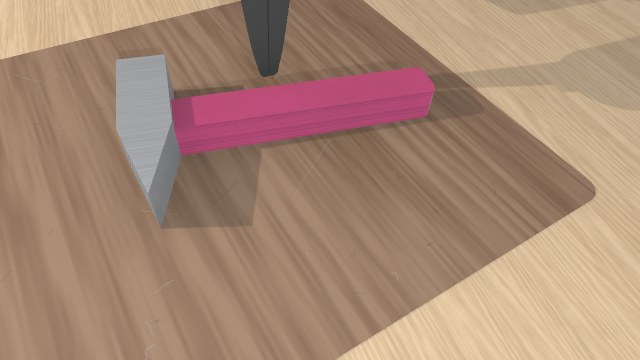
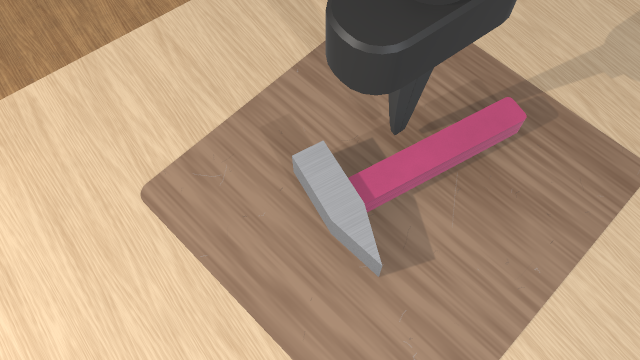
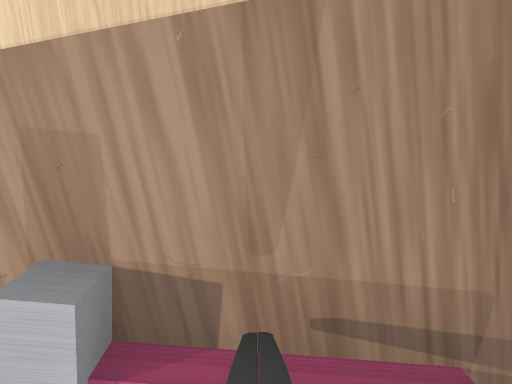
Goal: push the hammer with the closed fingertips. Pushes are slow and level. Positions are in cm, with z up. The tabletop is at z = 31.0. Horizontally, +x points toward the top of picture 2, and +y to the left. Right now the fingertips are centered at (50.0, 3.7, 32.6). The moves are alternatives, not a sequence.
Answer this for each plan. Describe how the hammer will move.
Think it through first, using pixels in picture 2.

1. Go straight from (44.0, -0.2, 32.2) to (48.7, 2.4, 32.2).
Center of mass: (344, 195)
Path: (452, 200) to (413, 147)
Looking along the push, its line passes 7.1 cm right of the center of mass.
Pushing on the right turns it counterclockwise.
Answer: It slides, and turns counterclockwise by about 20° (seen from above).

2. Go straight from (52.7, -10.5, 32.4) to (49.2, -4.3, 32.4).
Center of mass: (344, 195)
Path: (563, 104) to (496, 140)
Looking along the push, its line passes 1.8 cm left of the center of mass.
The fingertip meets that side 45° from head-on, so it slides along it, and the force ends up near the center of mass.
Answer: It slides along with almost no turn.

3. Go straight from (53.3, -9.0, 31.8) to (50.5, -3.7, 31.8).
Center of mass: (344, 195)
Path: (542, 102) to (484, 130)
The line of the push goes through the center of mass.
That leaves almost no lever to turn it.
Answer: It slides along with almost no turn.
